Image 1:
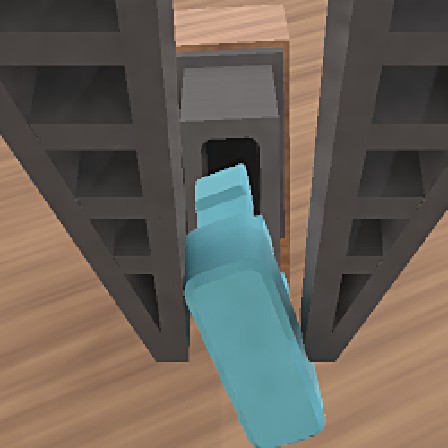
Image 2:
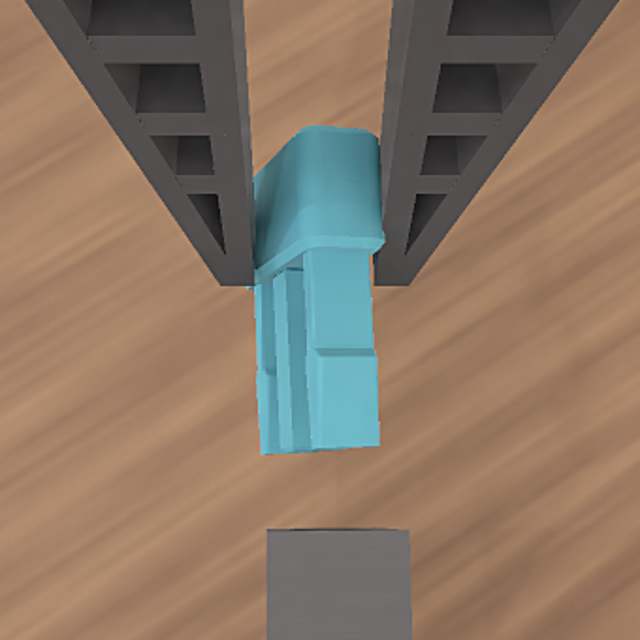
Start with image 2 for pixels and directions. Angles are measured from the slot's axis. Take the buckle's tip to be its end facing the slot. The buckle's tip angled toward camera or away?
away
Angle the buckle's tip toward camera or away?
toward
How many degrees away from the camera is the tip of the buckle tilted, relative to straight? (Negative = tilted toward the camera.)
3°
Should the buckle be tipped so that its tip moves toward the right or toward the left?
Its tip should move toward the left.
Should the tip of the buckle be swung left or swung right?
It should be swung left.
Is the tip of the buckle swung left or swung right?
It's swung right.
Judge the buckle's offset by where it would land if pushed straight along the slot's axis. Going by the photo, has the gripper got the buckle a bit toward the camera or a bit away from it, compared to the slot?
A bit toward the camera, 1 mm.
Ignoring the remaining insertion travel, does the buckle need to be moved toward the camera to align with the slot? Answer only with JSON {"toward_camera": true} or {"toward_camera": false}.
{"toward_camera": false}
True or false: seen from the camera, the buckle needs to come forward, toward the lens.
False
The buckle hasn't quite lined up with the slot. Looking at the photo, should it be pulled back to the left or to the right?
It should be pulled back to the right.
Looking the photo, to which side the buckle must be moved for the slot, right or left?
Right
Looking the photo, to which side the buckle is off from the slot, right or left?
Left
